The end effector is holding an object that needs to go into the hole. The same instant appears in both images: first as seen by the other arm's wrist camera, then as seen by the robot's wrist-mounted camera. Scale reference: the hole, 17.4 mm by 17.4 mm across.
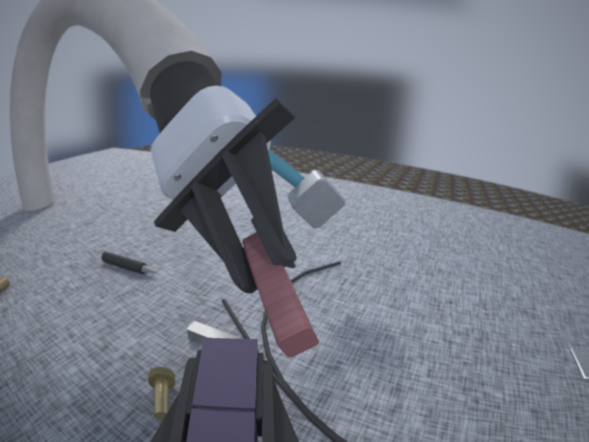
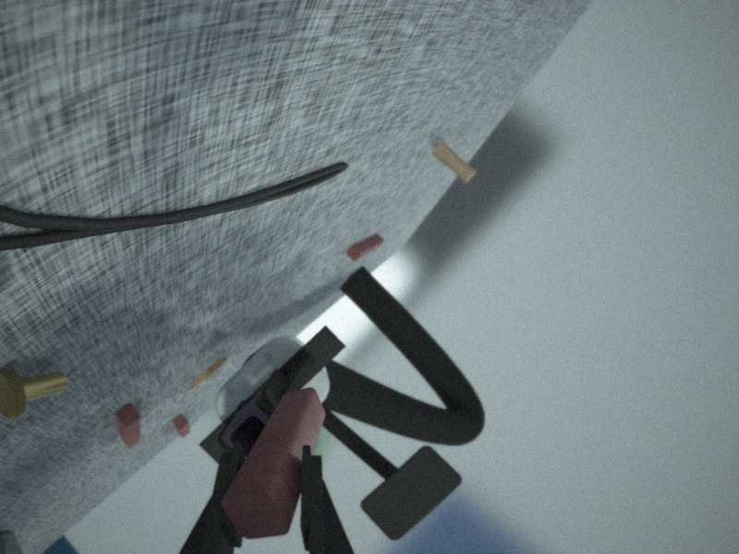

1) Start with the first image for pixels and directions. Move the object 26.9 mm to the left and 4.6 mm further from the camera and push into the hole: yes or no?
No. Tilt the object's back end 16° to the right, pivoting on its tip. Roll it 24° anticlockwise, as seen from its back end. Then make that move, and slide it straight in.
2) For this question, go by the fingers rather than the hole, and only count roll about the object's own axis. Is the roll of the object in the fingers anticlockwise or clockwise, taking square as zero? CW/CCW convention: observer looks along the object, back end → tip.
Anticlockwise
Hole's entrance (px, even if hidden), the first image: (233, 353)
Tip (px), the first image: (298, 343)
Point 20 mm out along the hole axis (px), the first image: (237, 317)
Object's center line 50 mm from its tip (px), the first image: (267, 267)
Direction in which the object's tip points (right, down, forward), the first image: [0.31, 0.52, -0.80]
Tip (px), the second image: (303, 406)
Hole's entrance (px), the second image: (254, 439)
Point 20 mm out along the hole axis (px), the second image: (247, 455)
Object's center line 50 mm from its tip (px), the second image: (274, 472)
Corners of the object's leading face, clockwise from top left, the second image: (280, 395), (314, 385), (327, 417), (294, 425)
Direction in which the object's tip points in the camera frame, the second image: [0.04, -0.12, 0.99]
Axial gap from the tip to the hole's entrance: 2.6 mm
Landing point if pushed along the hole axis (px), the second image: (303, 404)
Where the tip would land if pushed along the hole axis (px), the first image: (299, 348)
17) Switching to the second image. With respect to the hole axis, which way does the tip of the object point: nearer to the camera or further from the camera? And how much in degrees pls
Nearer, 14°
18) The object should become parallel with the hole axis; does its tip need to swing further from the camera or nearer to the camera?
Further
